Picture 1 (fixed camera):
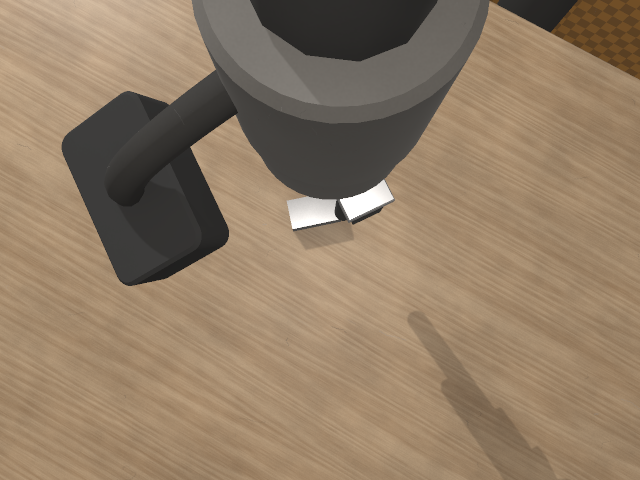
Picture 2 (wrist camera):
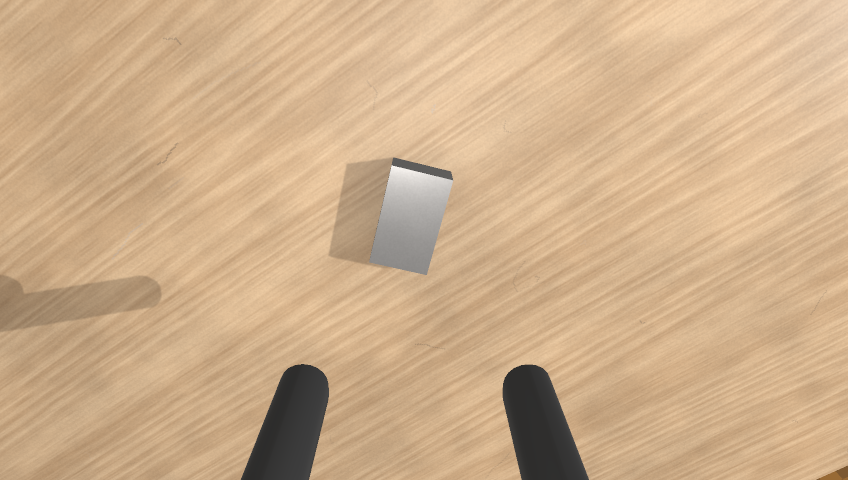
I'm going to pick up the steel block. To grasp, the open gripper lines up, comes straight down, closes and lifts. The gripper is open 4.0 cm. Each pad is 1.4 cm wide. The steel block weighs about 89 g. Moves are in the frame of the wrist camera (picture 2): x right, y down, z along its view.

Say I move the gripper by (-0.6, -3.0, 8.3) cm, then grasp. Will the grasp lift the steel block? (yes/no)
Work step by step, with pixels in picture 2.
Open fingertips: (352, 248) and (454, 249)
Their height above the table: 0.5 cm
Way in: clear.
The fingers overlap it by 0.8 cm from their tips.
Width at the pads: 2.3 cm
Once gripped, the pads press on it about 10° from head-on.
Weight: about 89 g
Center of mass: (410, 216), 1.5 cm horizontally from the middle of where it's gripped
The pads can hold that.
Answer: yes

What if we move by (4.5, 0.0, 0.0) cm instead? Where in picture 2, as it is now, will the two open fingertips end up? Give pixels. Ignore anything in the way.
(521, 384) and (692, 384)

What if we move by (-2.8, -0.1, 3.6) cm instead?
(259, 347) and (392, 347)

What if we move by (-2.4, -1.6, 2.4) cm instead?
(258, 303) and (401, 304)

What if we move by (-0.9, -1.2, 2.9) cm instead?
(316, 313) and (454, 314)

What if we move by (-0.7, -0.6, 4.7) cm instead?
(335, 325) and (459, 325)

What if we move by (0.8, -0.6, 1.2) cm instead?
(368, 348) and (524, 348)
